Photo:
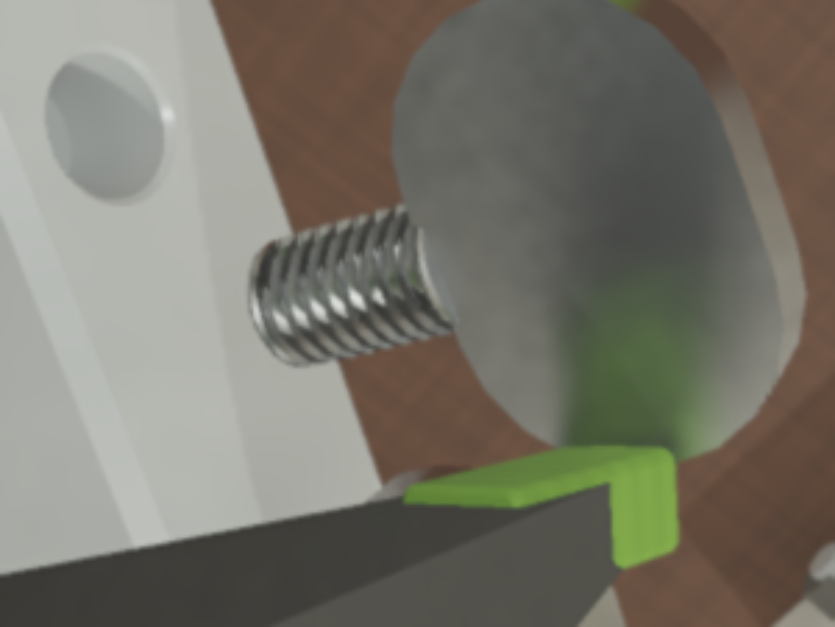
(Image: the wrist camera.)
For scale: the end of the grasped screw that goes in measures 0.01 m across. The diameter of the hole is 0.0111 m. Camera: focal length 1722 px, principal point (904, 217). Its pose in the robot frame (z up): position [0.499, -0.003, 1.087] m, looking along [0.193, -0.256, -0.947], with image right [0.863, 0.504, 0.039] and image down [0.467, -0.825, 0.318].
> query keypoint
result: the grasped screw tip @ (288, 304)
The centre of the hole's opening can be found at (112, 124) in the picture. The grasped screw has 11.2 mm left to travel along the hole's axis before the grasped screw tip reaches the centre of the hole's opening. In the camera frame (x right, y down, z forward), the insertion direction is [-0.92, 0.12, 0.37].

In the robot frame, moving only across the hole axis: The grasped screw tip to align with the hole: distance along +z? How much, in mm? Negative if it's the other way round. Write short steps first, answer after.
Move down in the image ≈ -15.0 mm, along [0.61, -0.75, 0.26]
Move farther from the camera ≈ -2.0 mm, along [0.43, 0.04, -0.90]
z: -15.0 × 0.26 + -2.0 × -0.9 = -2.1 mm
So: -2.1

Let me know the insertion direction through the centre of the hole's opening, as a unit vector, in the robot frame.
[-0.67, -0.66, -0.34]

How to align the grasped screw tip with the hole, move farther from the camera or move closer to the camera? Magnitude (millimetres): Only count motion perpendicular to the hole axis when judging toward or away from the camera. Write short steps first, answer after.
Tip at (288, 304), hole at (112, 124)
Gap along the axis ≈ 11.2 mm
Pushed straight in, it lands at (171, 319)
Its miss has a component of 20.3 px farther from the camera
Scale that way ≈ 10.34 px/mm
Offset = 20.3 / 10.34 = 2.0 mm
So: Closer, 2.0 mm

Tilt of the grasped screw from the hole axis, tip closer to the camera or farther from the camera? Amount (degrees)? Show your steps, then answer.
If it were straight, the grasped screw would be seen about 49° from end-on
It's seen about 54° from end-on
Its back end leans 54 - 49 = 5° farther from the camera, so its tip points closer to the camera
So: Closer, 5°

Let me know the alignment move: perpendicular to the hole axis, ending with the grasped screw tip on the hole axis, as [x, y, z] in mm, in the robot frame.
[-10.0, 11.2, -2.1]

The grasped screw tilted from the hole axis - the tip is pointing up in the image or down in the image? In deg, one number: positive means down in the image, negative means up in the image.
5

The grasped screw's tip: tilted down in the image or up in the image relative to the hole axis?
Down

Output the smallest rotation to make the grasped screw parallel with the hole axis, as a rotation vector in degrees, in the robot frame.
[6, -4, -3]

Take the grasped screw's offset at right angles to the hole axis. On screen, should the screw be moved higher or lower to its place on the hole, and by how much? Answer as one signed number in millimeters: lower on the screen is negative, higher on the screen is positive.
+15.0 mm

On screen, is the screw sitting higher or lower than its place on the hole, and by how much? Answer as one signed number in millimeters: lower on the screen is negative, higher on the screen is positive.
-15.0 mm
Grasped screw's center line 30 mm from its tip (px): (654, 210)
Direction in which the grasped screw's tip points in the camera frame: [-0.93, 0.23, 0.28]
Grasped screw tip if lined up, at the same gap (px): (231, 102)
